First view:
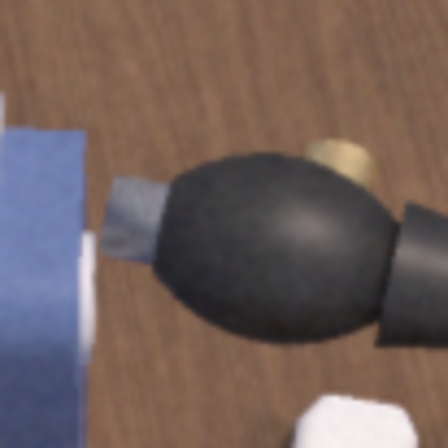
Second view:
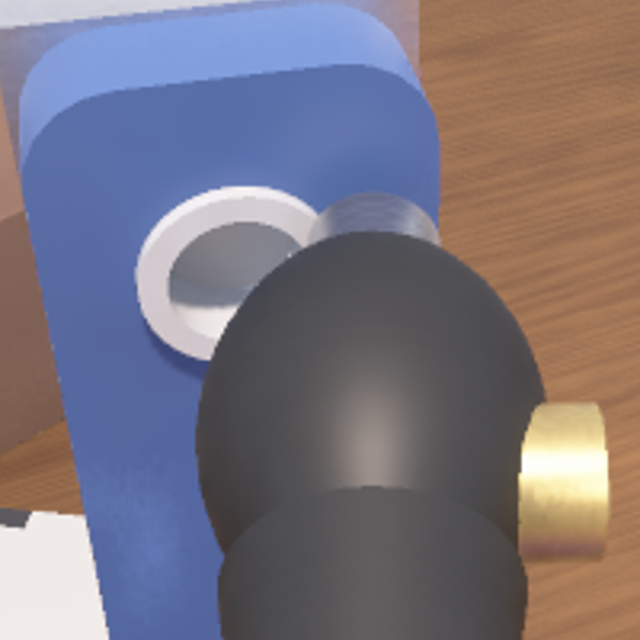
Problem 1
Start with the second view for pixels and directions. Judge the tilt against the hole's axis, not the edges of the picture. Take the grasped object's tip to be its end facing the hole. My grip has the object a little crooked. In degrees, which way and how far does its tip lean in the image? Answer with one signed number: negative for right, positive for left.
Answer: -12°
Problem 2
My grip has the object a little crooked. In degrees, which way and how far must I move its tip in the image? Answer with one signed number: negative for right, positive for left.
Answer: 12°
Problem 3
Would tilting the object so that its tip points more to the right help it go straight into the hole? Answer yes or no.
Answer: no
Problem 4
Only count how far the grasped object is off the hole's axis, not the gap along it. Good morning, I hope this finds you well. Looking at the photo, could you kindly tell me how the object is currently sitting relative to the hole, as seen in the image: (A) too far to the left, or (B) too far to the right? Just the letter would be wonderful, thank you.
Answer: B
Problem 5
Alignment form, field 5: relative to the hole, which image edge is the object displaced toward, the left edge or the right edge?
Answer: Right edge
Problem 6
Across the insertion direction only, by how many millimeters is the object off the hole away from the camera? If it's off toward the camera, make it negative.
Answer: -1.1 mm
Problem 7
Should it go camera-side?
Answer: No.
